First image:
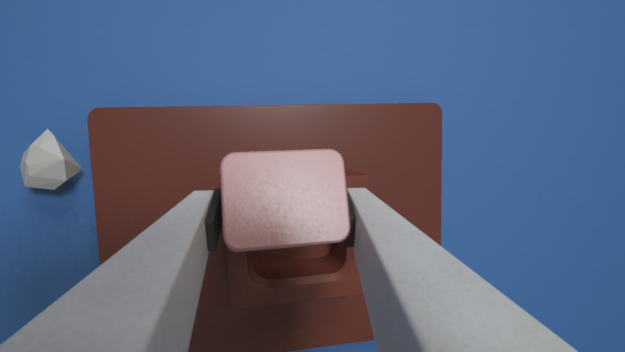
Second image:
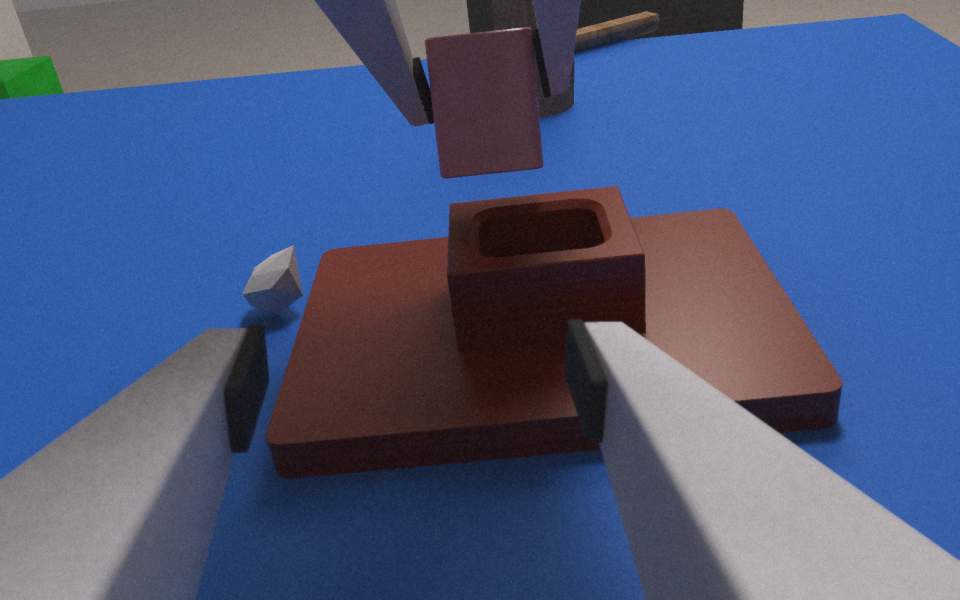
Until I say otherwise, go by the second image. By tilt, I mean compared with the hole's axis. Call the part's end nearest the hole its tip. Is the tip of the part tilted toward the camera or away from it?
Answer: toward
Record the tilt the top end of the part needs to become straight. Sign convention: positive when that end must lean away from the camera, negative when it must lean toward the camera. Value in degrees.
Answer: -17°
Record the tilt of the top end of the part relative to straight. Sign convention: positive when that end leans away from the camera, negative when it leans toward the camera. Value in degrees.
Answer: 17°
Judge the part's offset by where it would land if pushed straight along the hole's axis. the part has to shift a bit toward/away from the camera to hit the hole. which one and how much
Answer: toward, 12.3 mm
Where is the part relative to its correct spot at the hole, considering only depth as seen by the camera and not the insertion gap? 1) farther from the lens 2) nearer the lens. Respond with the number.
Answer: 1
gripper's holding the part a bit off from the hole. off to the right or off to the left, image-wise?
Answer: to the left
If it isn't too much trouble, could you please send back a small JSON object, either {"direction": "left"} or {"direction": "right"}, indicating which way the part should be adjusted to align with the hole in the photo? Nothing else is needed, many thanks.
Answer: {"direction": "right"}
